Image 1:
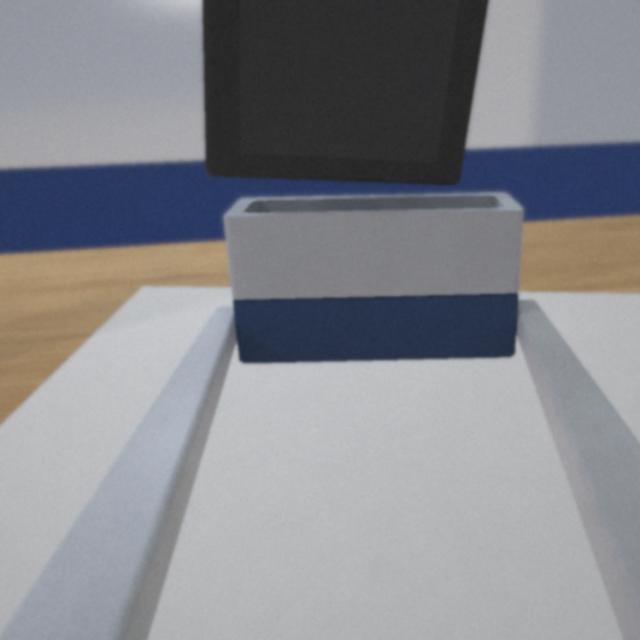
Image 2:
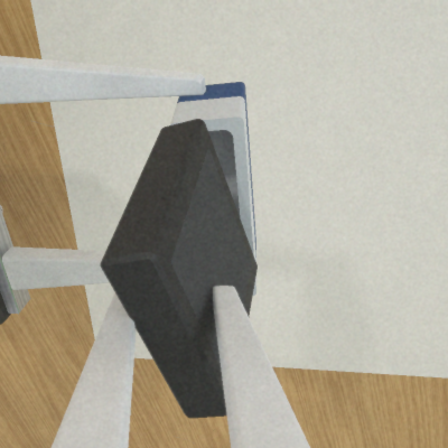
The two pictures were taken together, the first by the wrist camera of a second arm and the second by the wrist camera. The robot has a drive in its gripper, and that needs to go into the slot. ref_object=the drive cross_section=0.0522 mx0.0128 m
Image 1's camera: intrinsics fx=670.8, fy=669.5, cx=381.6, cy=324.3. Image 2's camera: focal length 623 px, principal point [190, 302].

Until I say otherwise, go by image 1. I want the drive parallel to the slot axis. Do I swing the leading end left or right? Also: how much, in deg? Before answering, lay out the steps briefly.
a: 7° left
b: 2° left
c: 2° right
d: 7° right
Leading end at [334, 173]
30 mm back along its center line: [345, 16]
If it were straight, that would be at [327, 16]
The difference has a component of 18.2 px right
At about 5.26 px/mm, that's 18.2 / 5.26 = 3.5 mm
Its tail end leans asin(3.5 / 30) = 7° that way, so its leading end points left
Answer: d
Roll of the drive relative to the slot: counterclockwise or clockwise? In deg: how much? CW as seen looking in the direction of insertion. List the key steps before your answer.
Across its leading end, its midline runs from [210, 168] to [448, 178]
Matched to the slot, that would run from [213, 161] to [453, 185]
So it's rolled about 12° counterclockwise
Answer: counterclockwise, 12°
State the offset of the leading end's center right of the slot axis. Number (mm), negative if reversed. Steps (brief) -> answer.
Leading end at [334, 173], slot at [373, 203]
Gap along the axis ≈ 6.4 mm
Pushed straight in, it lands at [335, 204]
Its miss has a component of 37.8 px left
Scale that way ≈ 4.72 px/mm
Offset = 37.8 / 4.72 = 8.0 mm
Answer: -8.0
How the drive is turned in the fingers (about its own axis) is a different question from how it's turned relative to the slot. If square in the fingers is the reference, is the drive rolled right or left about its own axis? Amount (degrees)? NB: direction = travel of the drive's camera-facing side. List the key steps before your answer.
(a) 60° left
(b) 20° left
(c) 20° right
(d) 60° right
Across its leading end, its midline runs from [210, 168] to [448, 178]
Square in the fingers, that would run from [217, 157] to [454, 190]
So it's rolled about 20° right
Answer: c
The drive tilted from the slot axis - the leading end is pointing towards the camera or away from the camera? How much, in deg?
away, 7°
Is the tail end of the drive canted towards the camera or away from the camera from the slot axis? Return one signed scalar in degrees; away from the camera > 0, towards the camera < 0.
-7
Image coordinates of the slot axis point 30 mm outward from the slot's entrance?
[370, 51]
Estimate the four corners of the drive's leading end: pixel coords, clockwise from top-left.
[210, 161], [441, 171], [456, 185], [210, 176]
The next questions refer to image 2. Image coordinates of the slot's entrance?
[216, 216]
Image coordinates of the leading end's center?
[212, 202]
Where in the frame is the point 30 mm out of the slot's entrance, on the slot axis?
[210, 271]
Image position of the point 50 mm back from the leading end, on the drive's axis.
[177, 327]
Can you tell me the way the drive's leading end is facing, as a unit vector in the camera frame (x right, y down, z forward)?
[0.19, -0.68, 0.71]
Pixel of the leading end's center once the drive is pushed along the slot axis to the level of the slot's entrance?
[214, 192]
